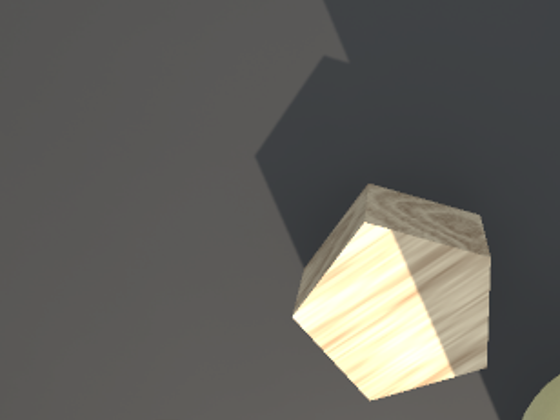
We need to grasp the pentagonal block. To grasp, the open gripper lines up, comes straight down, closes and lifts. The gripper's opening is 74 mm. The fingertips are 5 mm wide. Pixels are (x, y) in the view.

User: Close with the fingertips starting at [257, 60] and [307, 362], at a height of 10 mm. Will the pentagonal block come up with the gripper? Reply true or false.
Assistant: false
